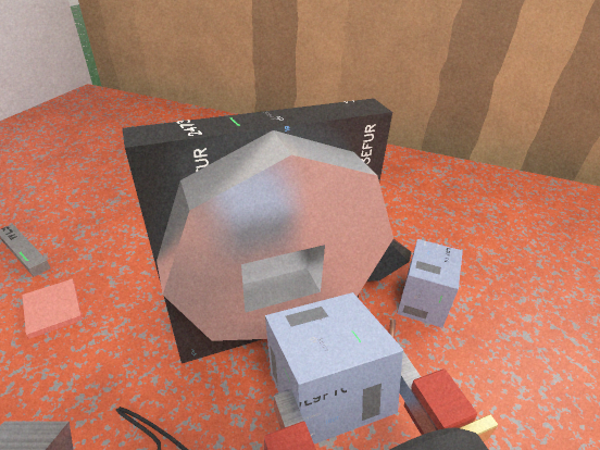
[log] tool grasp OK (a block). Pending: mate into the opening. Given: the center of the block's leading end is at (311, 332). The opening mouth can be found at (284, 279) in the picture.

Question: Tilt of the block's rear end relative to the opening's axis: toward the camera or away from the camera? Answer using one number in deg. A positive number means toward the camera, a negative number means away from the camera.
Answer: 14
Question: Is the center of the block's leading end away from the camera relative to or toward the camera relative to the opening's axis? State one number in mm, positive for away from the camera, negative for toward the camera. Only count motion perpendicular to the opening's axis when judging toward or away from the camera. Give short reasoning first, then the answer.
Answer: Leading end at (311, 332), opening at (284, 279)
Gap along the axis ≈ 49.8 mm
Pushed straight in, it lands at (284, 277)
Its miss has a component of 1.7 px toward the camera
Scale that way ≈ 0.94 px/mm
Offset = 1.7 / 0.94 = 1.8 mm
Answer: -1.8
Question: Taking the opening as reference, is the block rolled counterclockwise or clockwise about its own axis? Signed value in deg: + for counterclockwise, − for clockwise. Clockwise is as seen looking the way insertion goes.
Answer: -1
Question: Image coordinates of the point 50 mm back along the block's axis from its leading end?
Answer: (348, 392)
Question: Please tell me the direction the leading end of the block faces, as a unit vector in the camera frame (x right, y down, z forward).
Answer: [-0.36, -0.39, 0.85]
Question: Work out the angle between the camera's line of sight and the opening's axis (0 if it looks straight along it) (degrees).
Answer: 49°
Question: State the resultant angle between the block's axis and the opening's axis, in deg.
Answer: 14°
